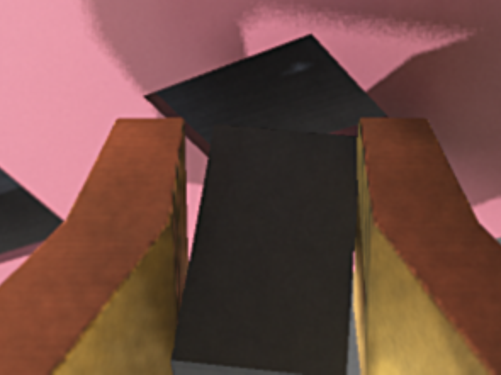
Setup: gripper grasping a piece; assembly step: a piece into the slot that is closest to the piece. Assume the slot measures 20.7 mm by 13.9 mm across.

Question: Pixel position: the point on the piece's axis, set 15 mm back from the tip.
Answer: [270, 293]

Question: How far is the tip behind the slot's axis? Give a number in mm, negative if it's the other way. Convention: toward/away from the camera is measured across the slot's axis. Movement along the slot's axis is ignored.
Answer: 3

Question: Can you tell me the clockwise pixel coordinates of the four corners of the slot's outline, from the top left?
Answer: [142, 96], [311, 33], [395, 124], [227, 176]

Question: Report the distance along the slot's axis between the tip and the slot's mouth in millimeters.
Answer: 2 mm

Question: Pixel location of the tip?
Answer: [287, 150]

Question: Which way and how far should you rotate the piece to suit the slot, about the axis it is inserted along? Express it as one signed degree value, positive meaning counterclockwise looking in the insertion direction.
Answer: +37°

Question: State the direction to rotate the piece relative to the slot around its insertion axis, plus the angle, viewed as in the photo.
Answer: counterclockwise, 37°

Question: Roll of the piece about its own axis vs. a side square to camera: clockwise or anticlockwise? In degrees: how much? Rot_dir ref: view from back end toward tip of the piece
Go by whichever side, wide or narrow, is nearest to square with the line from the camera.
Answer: 4° anticlockwise

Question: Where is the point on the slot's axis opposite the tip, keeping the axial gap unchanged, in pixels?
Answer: [262, 126]

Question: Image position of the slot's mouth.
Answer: [266, 110]

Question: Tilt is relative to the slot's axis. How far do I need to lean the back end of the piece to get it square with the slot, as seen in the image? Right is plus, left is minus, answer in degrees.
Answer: -4°

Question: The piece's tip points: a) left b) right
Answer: a

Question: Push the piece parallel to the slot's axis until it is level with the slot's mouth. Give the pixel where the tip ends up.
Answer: [291, 134]
